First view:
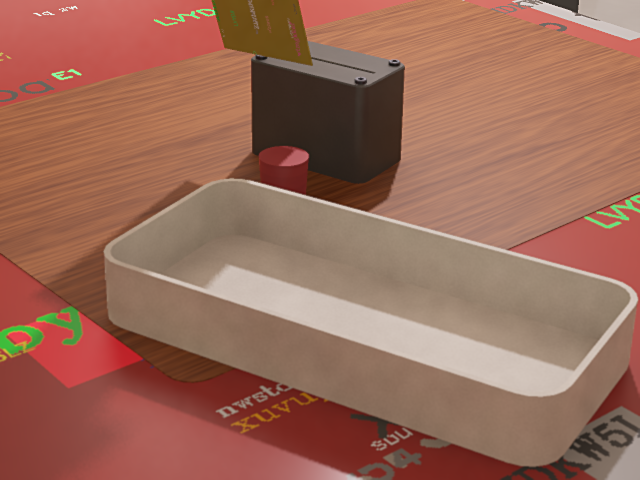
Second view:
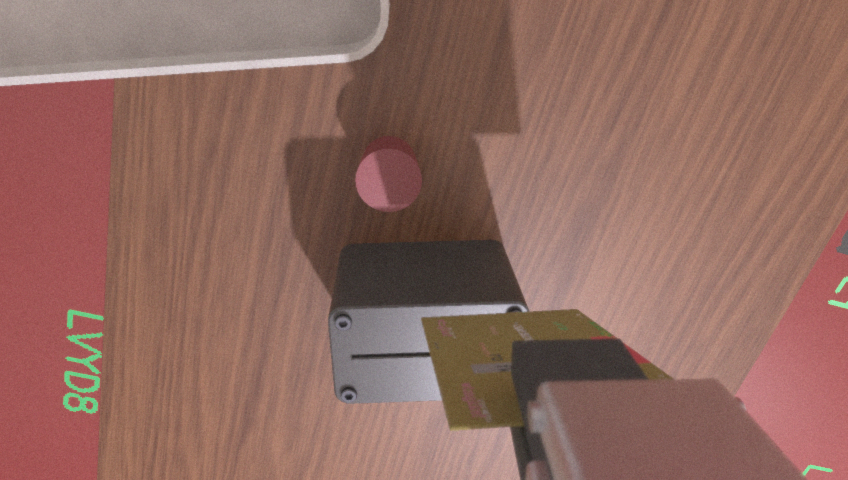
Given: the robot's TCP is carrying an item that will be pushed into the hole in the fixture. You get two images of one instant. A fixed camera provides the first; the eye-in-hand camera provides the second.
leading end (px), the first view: [267, 56]
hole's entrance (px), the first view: [328, 61]
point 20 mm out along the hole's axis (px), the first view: [328, 23]
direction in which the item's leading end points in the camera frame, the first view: [0.18, 0.74, 0.65]
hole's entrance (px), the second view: [427, 354]
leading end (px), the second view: [499, 314]
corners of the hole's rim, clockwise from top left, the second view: [354, 355], [500, 350], [500, 353], [354, 358]
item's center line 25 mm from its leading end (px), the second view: [515, 334]
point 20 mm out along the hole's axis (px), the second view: [431, 390]
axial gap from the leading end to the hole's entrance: 3 mm
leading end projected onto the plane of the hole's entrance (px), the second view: [498, 310]
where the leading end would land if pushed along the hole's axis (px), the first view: [268, 61]

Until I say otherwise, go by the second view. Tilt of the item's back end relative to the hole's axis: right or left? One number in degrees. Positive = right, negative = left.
4.7

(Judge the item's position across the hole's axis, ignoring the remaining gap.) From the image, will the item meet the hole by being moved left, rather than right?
Yes

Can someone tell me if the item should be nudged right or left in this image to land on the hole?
It should be nudged left.

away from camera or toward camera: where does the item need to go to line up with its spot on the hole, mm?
away from camera, 13 mm

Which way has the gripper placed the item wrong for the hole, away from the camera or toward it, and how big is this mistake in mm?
Toward the camera, 13 mm.

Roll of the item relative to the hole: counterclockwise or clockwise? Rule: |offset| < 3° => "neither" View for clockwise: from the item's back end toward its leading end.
neither

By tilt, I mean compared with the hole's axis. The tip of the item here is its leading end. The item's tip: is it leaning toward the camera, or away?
away

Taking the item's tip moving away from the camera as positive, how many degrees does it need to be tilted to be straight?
-17.3°

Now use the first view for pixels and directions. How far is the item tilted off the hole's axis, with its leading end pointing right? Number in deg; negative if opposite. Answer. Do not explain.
11.4
